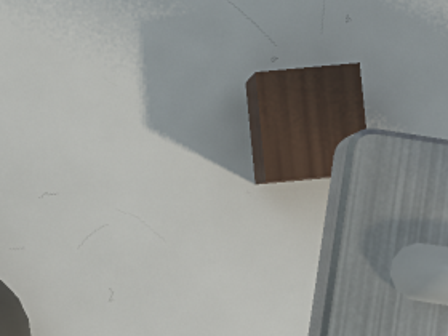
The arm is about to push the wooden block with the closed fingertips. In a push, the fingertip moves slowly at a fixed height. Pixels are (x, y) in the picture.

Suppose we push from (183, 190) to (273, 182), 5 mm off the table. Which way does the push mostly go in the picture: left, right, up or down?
right

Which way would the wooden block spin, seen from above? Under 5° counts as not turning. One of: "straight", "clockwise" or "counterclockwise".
counterclockwise
